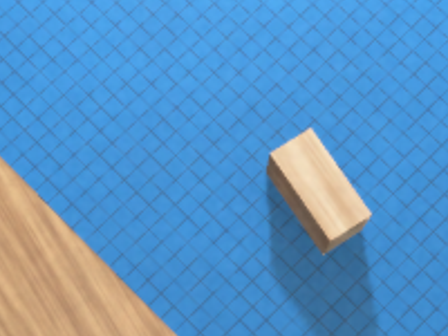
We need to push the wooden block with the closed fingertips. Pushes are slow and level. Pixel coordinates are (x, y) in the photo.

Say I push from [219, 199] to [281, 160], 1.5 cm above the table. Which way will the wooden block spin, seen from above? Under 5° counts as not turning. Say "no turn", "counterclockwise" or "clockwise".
clockwise

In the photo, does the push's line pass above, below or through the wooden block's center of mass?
Above it

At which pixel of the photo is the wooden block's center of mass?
[316, 192]

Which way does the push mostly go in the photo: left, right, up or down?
right
